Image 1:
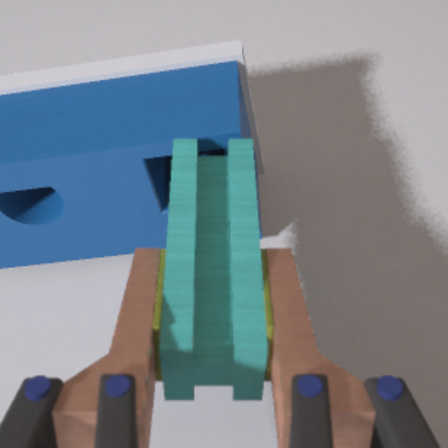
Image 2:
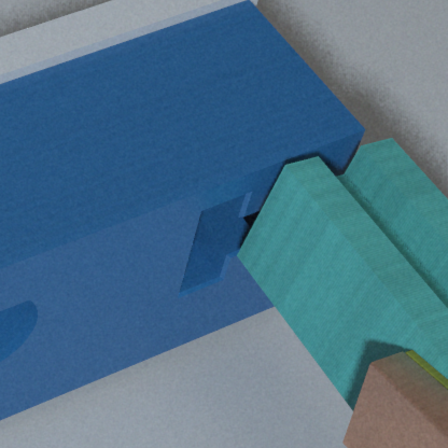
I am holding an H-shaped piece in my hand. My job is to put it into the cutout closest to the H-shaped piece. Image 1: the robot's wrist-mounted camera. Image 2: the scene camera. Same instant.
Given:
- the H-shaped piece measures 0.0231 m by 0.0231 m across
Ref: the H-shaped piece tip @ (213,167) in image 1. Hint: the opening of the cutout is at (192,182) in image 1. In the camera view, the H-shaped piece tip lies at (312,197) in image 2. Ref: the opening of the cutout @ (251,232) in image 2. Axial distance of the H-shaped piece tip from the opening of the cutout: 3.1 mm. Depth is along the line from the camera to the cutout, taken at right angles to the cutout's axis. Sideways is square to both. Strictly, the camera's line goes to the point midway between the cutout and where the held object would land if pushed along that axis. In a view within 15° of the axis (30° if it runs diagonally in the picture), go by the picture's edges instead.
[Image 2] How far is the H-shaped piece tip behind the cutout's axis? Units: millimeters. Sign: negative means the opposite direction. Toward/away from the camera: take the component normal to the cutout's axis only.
-2.9

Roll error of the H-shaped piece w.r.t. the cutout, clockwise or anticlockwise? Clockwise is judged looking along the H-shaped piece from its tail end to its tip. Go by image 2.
Clockwise

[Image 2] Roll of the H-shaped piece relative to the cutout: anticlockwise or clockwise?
Clockwise
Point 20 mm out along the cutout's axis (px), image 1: (190,233)
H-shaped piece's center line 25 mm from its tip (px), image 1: (213,233)
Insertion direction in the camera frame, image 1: [0.00, -0.64, 0.77]
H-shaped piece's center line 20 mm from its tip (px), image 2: (383,283)
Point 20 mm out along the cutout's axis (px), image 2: (316,316)
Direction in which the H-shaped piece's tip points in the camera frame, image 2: [-0.42, -0.73, 0.54]
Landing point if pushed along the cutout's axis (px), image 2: (302,185)
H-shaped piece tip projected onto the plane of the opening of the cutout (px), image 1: (213,159)

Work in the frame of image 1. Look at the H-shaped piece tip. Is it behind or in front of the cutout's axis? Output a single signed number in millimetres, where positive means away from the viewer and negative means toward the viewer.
-10.4

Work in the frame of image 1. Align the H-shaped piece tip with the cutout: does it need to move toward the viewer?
No

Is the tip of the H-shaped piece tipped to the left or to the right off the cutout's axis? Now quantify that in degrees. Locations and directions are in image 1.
0 degrees
